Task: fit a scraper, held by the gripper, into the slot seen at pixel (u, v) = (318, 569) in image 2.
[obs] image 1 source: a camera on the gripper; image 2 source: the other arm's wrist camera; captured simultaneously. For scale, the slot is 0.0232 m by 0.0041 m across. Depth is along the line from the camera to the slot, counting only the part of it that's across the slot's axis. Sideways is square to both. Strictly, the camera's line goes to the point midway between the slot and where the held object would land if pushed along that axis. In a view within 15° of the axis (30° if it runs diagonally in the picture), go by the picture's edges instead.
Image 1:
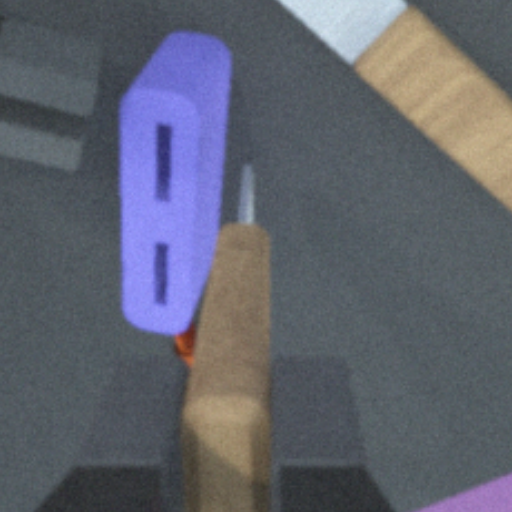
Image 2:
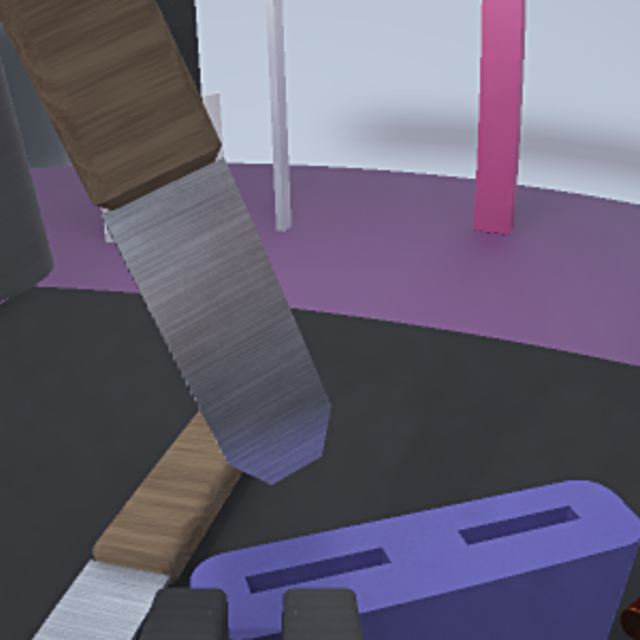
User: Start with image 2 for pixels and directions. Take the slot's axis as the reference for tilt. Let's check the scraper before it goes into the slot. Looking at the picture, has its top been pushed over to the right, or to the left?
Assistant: Left
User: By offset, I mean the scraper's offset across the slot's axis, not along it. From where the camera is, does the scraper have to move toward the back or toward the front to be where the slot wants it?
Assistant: front
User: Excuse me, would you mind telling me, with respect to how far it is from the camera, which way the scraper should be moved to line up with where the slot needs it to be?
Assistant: Nearer the camera
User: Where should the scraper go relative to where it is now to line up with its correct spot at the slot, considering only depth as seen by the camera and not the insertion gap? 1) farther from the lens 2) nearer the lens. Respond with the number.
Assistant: 2
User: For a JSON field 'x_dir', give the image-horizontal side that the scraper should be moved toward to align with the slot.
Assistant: right
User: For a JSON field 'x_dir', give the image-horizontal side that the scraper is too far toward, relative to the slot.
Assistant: left
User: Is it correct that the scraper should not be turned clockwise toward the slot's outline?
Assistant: No
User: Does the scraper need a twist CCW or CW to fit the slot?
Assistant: It needs an 8° twist CW.
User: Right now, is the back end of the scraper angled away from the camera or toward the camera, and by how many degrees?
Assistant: Away from the camera, 3 degrees
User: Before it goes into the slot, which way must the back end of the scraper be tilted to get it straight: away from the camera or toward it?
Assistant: The back end must be tilted 3° toward the camera.
